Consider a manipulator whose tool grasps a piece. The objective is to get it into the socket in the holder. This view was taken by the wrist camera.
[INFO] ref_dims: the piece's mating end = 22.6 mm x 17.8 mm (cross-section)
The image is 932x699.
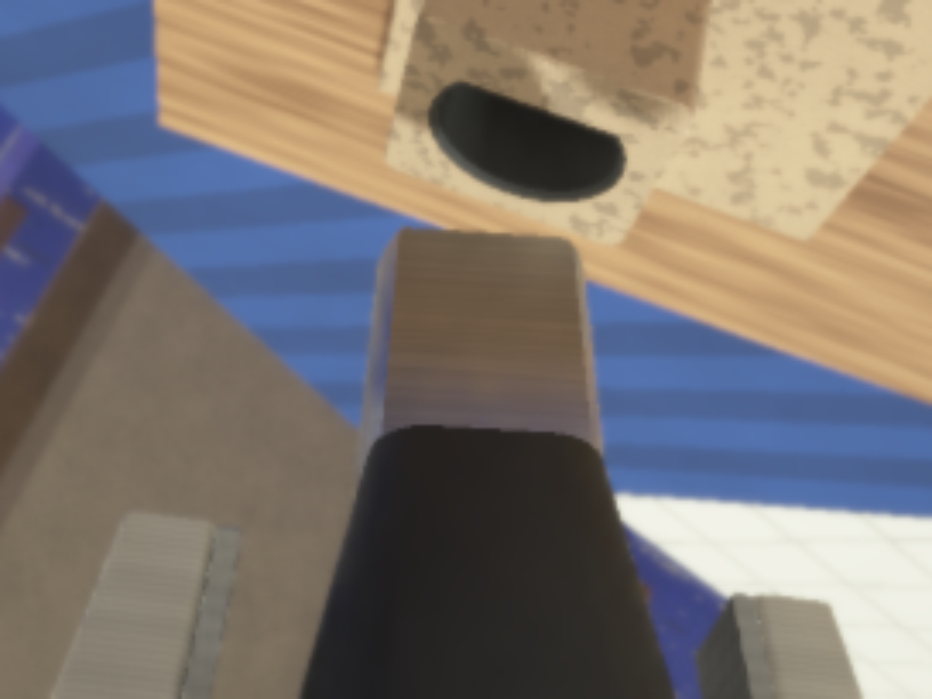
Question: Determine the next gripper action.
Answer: Tilt the piece's back end 13° to the left and 15° away from the viewer, pivoting on its tip. Twist it 7° clockwise, as seen from its back end. Shift the piece 0.7 mm to the right and 1.7 mm away from the viewer. Then push it straight in.
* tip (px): (480, 271)
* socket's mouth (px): (525, 142)
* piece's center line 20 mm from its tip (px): (480, 445)
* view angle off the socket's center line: 56°
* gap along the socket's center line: 18.8 mm
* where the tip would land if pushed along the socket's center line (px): (521, 132)
